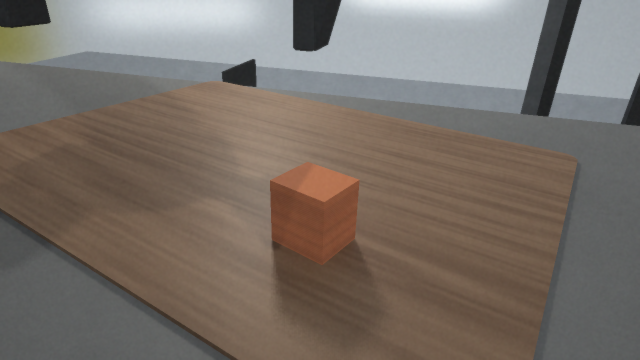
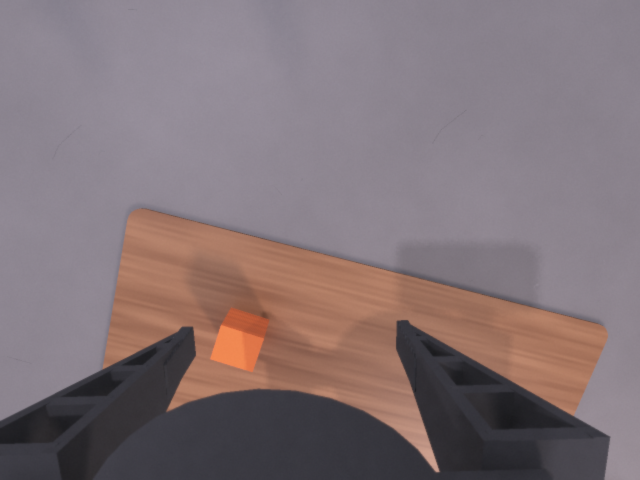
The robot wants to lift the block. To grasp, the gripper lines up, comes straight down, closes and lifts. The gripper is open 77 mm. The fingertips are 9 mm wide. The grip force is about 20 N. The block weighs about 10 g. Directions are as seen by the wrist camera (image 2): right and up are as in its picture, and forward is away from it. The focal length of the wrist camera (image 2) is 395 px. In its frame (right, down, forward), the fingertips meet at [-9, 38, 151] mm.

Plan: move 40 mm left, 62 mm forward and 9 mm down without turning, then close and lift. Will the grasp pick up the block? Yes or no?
Yes

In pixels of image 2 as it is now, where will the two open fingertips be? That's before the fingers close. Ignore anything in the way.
[156, 328] and [299, 323]

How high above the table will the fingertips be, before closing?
13 mm

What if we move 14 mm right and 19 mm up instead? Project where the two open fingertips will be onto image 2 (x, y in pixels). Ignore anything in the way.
[232, 290] and [432, 285]

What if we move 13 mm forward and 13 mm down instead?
[205, 363] and [389, 358]

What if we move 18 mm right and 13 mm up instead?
[241, 308] and [442, 302]

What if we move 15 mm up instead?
[195, 301] and [396, 295]

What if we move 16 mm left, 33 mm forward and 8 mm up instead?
[182, 306] and [347, 301]

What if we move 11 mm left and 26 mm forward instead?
[189, 326] and [360, 321]

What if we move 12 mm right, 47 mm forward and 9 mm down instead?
[247, 335] and [401, 331]

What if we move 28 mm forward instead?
[214, 325] and [384, 320]
